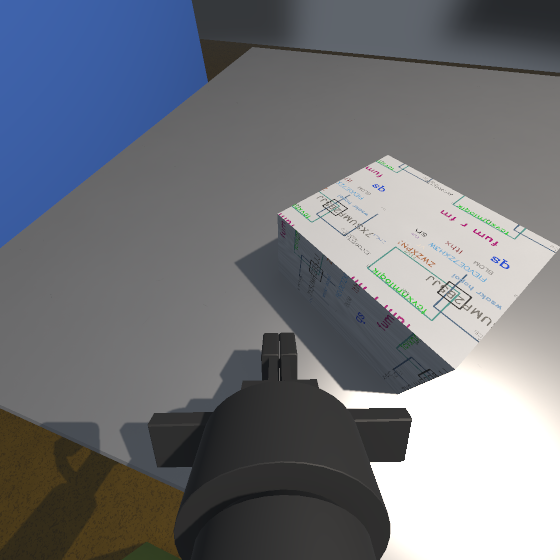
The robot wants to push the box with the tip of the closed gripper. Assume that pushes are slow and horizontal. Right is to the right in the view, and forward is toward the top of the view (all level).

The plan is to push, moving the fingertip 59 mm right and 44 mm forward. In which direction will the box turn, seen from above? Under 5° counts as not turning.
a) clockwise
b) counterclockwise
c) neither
c

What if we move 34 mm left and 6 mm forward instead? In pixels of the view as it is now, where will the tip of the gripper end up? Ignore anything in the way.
[225, 336]

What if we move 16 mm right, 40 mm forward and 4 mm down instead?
[301, 294]
